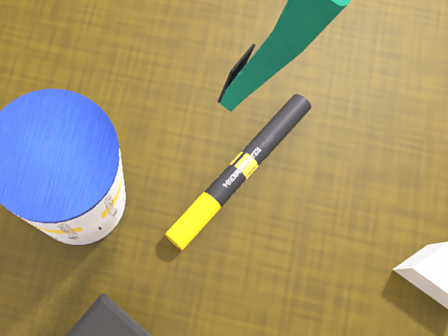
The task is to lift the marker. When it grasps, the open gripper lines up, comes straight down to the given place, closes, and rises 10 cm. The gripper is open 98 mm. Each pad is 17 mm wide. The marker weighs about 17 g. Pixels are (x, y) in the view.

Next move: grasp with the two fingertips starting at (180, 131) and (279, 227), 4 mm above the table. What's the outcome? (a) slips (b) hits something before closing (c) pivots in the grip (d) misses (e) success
e
